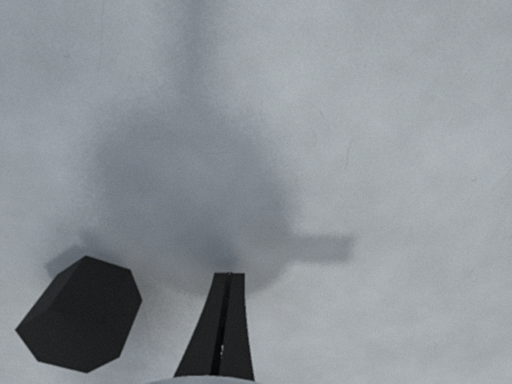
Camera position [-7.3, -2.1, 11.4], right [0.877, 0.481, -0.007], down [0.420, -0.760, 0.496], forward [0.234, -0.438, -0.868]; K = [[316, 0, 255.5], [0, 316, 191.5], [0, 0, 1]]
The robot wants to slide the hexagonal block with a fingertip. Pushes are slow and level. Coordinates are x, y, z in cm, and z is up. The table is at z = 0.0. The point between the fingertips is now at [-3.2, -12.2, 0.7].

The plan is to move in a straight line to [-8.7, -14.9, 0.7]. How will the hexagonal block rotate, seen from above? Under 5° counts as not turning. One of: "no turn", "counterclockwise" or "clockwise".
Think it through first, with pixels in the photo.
The push goes from [229, 280] to [97, 275].
In the photo, it goes mostly left.
The center of mass is at [86, 313]. Projected to the push's height, it's at [94, 299].
The push's line passes above the center of mass.
Pushing left, above the center of mass, turns it counterclockwise.
Answer: counterclockwise
